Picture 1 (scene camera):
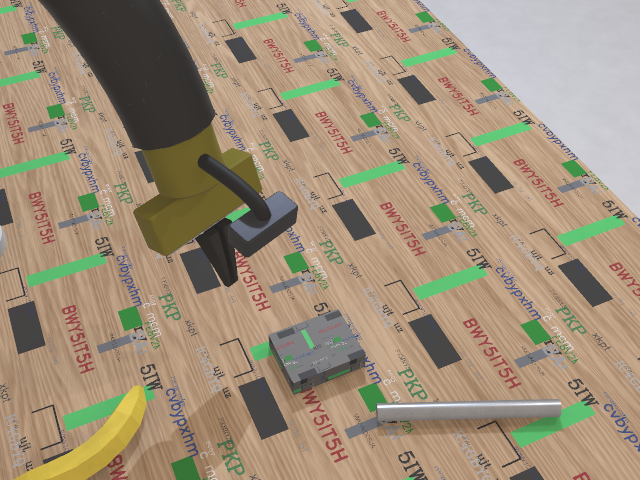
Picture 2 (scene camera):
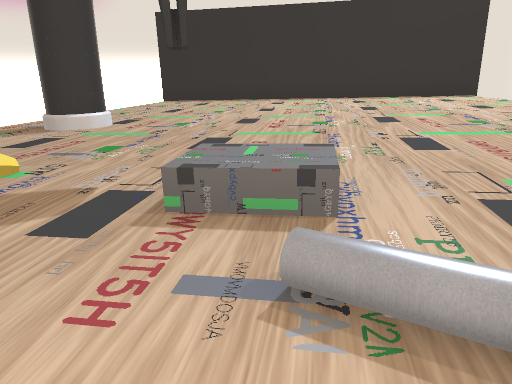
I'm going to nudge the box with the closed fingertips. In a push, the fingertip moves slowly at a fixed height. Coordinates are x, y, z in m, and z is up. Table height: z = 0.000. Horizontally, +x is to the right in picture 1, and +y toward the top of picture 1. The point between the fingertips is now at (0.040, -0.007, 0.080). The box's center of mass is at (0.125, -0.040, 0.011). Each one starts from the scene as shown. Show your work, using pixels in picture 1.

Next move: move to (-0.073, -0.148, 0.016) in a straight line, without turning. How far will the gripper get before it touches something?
Path of the gripper's tip: (231, 283) to (105, 442)
Height above the table: 0.080 m to 0.016 m
After 0.155 m, a finger hits the banana at (124, 413).
Answer: About 0.155 m

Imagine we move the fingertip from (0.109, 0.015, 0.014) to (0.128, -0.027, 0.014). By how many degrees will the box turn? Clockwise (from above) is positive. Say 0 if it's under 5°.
Center of mass: (316, 350)
Path: (301, 306) to (320, 338)
Looking along the push, its line passes 0.009 m left of the center of mass.
Pushing on the left turns it clockwise.
Answer: 6

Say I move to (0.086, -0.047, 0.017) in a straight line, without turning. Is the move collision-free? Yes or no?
Path of the gripper's tip: (231, 283) to (278, 352)
Height above the table: 0.080 m to 0.017 m
After 0.080 m, a finger hits the box at (274, 345).
Answer: No

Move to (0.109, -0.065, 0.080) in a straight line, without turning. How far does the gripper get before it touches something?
Path of the gripper's tip: (231, 283) to (300, 331)
Height above the table: 0.080 m to 0.080 m
Nothing is in the way.
Answer: All the way

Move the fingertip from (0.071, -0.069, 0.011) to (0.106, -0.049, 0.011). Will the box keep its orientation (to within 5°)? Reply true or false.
Center of mass: (316, 350)
Path: (263, 374) to (298, 358)
Looking along the push, its line passes 0.001 m left of the center of mass.
That leaves almost no lever to turn it.
Answer: true

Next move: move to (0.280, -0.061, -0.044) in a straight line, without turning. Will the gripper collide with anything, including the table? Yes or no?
Path of the gripper's tip: (231, 283) to (461, 396)
Height above the table: 0.080 m to -0.044 m
After 0.128 m, a finger hits the box at (339, 338).
Answer: Yes

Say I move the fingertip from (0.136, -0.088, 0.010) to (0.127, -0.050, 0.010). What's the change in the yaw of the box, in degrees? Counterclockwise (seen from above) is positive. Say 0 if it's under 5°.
Center of mass: (316, 350)
Path: (327, 391) to (318, 359)
The line of the push goes through the center of mass.
That leaves almost no lever to turn it.
Answer: 0
